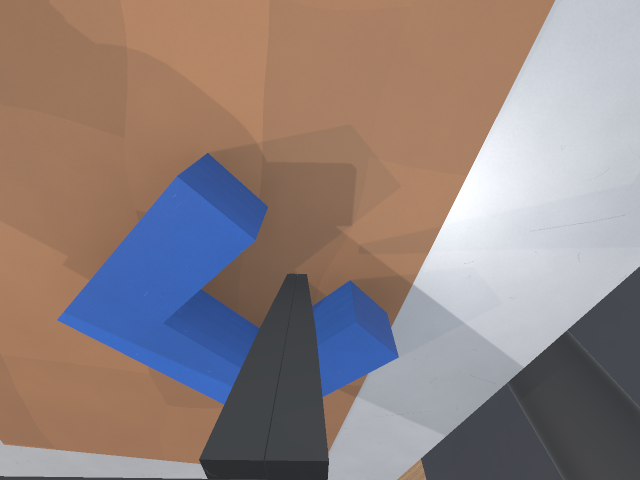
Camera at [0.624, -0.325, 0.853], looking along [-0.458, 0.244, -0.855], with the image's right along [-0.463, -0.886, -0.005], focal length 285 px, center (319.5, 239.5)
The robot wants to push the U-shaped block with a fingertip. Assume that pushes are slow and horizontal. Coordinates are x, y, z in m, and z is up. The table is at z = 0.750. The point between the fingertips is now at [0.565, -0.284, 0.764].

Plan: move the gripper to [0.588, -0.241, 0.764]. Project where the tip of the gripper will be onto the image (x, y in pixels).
[174, 274]

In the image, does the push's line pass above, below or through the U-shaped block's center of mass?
Above it

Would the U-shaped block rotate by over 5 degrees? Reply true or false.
true
